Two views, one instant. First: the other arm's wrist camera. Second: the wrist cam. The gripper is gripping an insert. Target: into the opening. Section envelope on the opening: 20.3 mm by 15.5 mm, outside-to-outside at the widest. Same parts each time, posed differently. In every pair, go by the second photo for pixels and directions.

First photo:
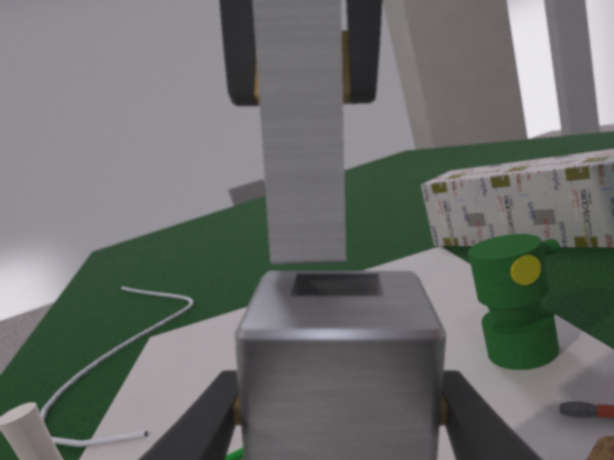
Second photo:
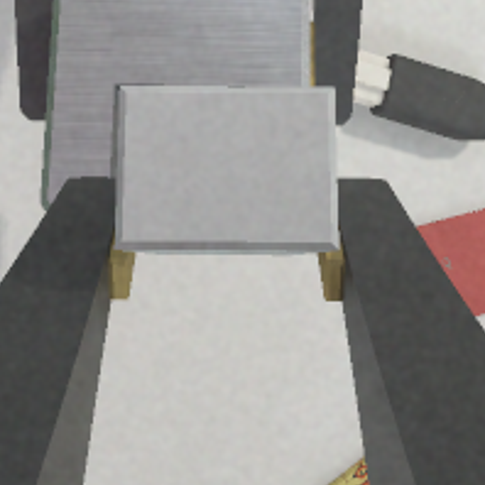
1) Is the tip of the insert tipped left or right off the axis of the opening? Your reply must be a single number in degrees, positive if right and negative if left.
-1.2

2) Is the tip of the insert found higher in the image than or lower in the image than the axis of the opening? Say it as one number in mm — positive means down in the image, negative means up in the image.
10.0

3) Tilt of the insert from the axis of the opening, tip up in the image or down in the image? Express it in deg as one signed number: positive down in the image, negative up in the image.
-0.1
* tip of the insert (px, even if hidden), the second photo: [226, 206]

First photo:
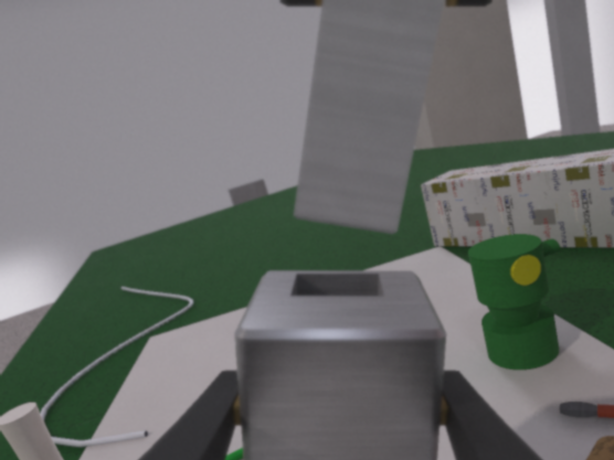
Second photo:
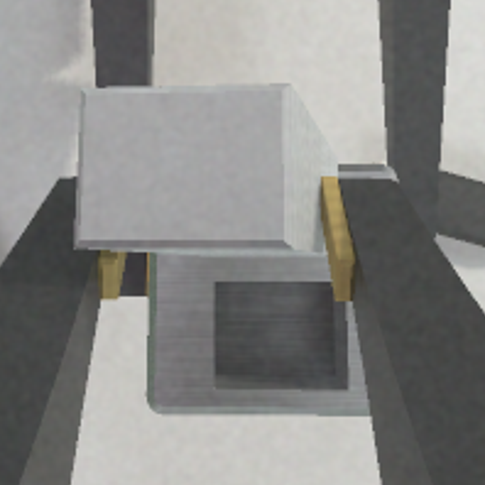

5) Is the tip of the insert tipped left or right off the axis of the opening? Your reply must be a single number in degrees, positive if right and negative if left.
9.2

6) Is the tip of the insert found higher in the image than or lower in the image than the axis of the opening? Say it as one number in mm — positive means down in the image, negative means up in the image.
-17.9

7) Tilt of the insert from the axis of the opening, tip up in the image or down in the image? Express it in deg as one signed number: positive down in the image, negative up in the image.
0.2
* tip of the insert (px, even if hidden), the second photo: [275, 207]

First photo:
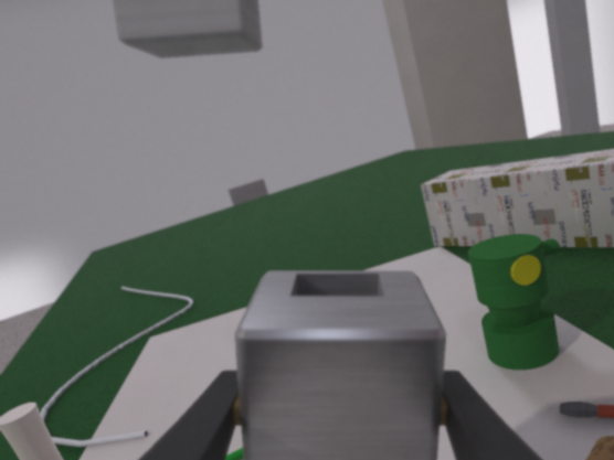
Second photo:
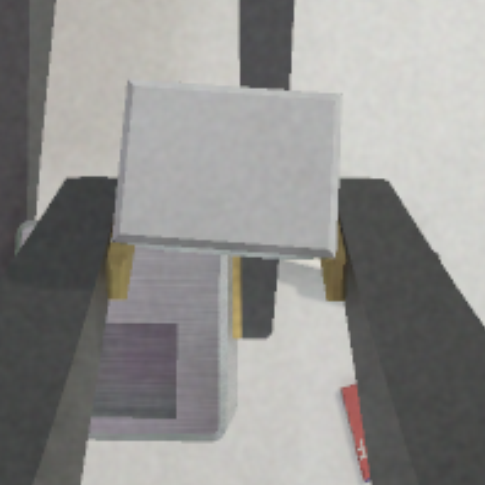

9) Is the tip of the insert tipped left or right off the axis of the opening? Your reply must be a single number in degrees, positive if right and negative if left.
-3.0

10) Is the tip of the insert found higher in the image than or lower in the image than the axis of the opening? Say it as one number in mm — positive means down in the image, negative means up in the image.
-23.6

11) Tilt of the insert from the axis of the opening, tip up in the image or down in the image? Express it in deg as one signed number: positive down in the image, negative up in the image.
-2.6
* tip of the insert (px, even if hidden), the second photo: [228, 206]

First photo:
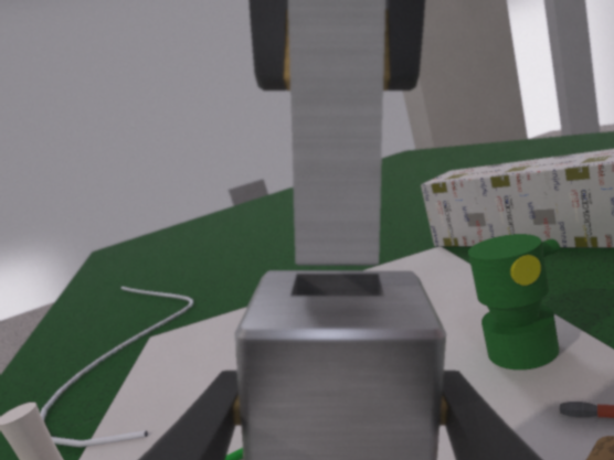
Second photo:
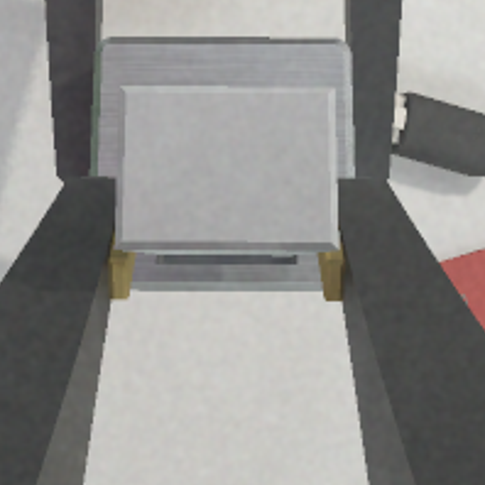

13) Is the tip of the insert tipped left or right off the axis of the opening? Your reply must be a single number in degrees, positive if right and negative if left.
0.0

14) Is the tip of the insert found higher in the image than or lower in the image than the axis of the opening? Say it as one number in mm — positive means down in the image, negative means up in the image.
0.0

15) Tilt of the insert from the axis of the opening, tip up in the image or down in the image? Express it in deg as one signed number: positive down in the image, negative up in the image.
0.0
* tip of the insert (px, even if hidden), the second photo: [226, 206]

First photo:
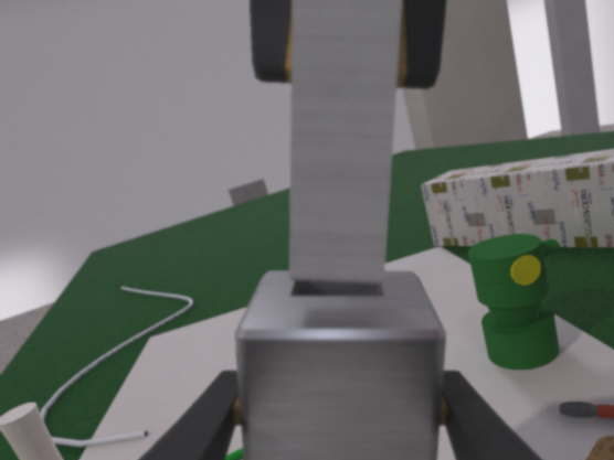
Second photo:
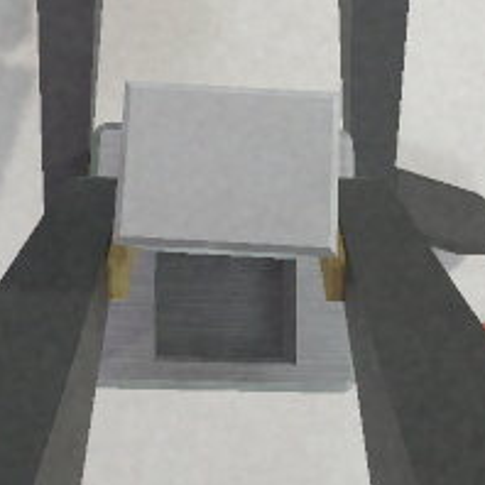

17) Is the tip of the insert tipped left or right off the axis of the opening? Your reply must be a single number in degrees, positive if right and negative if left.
2.3

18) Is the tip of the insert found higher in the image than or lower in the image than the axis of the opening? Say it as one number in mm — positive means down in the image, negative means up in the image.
-12.9

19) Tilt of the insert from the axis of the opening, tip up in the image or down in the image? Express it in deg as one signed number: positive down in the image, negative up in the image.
-2.3
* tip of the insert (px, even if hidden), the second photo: [227, 206]

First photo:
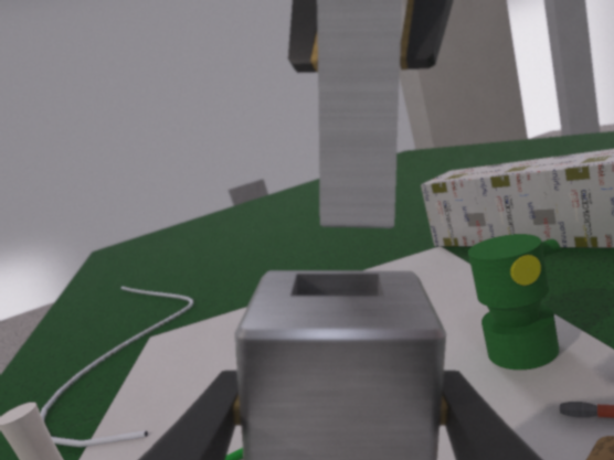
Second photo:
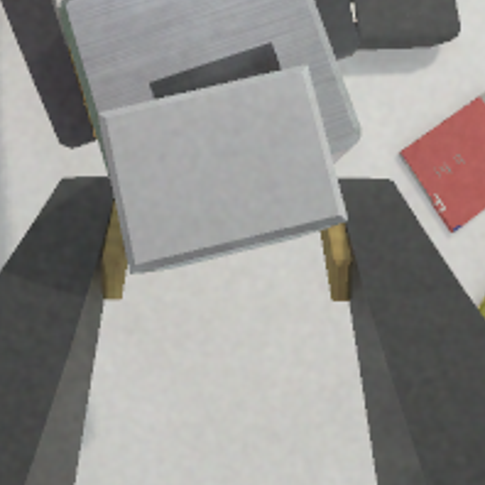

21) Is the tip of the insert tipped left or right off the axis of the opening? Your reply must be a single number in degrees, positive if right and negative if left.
0.0

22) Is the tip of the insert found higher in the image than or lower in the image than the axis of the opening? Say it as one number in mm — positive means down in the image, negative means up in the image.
15.2

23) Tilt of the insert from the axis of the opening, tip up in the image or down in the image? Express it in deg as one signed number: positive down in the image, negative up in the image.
0.0
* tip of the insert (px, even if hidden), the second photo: [223, 206]
